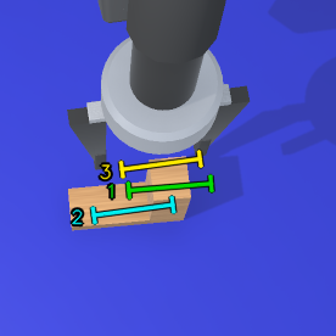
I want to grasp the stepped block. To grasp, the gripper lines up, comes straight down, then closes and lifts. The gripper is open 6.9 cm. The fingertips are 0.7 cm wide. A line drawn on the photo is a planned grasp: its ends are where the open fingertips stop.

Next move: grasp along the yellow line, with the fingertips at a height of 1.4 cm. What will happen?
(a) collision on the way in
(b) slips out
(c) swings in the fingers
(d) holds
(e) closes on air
e
